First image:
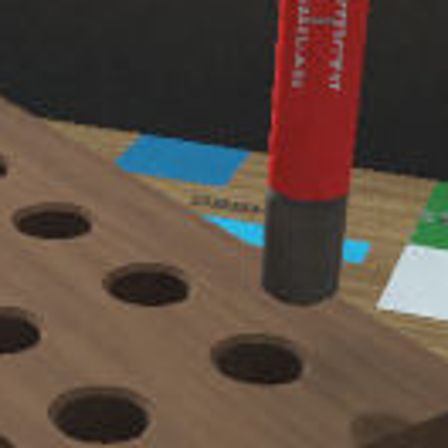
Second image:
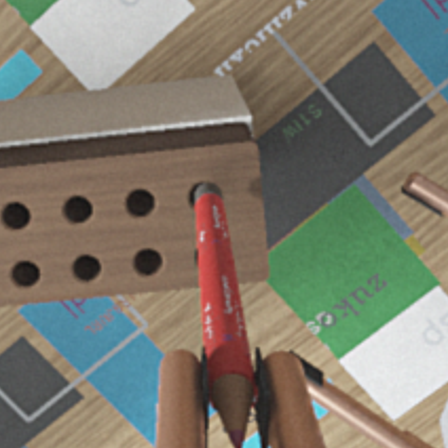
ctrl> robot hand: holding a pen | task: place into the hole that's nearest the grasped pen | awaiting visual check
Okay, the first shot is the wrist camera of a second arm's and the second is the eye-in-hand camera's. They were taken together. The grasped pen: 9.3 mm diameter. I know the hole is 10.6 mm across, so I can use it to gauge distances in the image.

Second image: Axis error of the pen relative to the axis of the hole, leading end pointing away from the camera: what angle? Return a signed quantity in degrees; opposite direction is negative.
0
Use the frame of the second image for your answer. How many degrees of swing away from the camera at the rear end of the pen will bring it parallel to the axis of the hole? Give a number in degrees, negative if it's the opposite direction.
0
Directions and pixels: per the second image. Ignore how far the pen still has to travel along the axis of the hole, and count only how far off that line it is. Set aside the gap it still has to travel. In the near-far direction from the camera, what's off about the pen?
It's too near the camera.
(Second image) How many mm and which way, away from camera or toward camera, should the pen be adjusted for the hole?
3.7 mm away from the camera.
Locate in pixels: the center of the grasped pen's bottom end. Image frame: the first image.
(298, 291)
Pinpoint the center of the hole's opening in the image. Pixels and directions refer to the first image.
(260, 358)
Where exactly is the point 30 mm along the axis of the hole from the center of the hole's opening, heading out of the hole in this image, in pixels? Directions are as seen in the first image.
(278, 125)
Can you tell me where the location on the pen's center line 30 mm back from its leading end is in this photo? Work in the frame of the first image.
(320, 47)
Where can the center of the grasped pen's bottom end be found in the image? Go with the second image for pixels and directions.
(208, 194)
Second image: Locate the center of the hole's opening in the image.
(204, 197)
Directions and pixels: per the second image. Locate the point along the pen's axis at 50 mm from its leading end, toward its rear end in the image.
(214, 248)
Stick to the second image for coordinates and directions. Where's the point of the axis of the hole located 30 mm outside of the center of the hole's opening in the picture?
(207, 225)
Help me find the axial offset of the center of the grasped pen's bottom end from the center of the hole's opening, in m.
0.0088 m
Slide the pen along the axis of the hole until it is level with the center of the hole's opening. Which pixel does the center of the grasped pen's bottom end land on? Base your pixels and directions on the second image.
(207, 187)
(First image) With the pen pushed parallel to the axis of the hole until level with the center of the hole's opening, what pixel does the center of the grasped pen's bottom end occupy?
(293, 355)
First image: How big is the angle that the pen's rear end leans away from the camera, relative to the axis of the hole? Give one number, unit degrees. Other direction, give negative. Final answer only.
0
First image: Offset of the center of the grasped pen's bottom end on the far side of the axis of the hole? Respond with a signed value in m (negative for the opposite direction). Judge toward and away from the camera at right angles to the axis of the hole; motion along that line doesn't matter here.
0.0013
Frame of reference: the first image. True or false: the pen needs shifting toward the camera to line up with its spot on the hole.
True
